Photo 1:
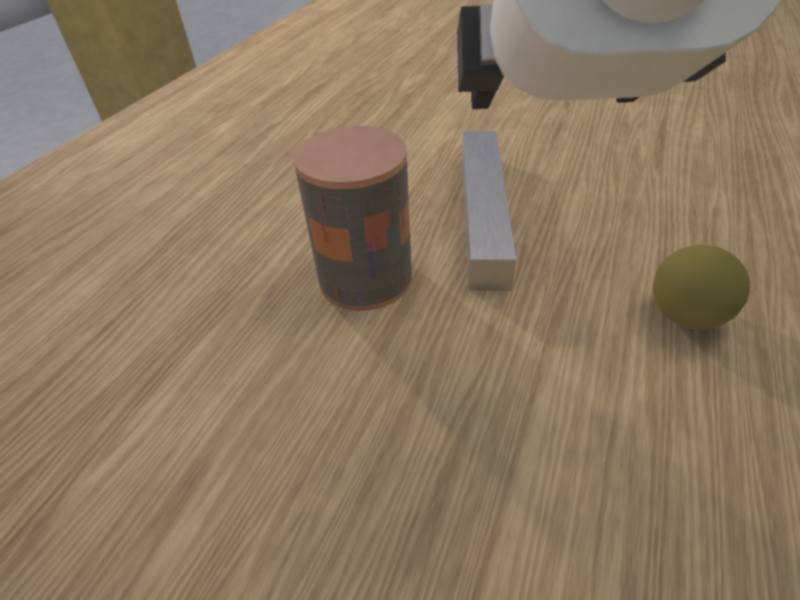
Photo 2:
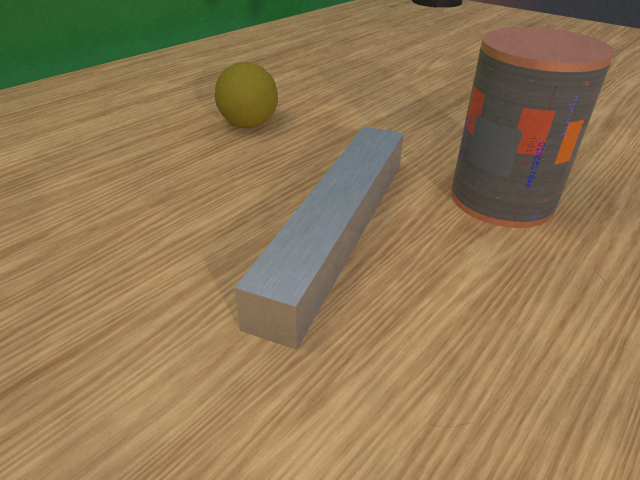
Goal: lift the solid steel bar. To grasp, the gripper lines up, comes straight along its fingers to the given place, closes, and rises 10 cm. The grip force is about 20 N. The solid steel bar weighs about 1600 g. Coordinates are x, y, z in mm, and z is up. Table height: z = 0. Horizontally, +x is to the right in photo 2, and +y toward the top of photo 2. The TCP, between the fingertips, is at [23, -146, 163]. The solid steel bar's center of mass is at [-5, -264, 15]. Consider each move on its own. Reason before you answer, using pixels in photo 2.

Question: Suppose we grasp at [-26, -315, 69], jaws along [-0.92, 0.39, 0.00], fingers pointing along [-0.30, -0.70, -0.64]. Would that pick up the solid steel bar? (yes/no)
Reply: Open fingertips: [242, 166] and [362, 194]
Their height above the table: 69 mm
Way in: clear.
Between the pads: nothing. They close 42 mm to the side of it.
Answer: no

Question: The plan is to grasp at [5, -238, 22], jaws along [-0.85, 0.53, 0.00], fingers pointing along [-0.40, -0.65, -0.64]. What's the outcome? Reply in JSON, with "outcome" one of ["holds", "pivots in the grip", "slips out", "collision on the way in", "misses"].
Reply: Open fingertips: [310, 170] and [394, 197]
Their height above the table: 22 mm
Way in: a finger hits the can at [493, 30].
Answer: {"outcome": "collision on the way in"}
